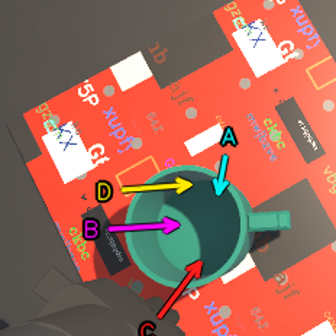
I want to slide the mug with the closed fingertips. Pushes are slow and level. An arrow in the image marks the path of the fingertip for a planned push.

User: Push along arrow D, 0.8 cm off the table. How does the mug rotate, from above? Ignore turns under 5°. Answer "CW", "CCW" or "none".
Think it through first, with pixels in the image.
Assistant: The push goes from (123, 189) to (189, 184).
In the image, it goes mostly right.
The center of mass is at (205, 226). Projected to the push's height, it's at (210, 226).
The push's line passes above the center of mass.
Pushing right, above the center of mass, turns it clockwise.
Answer: CW
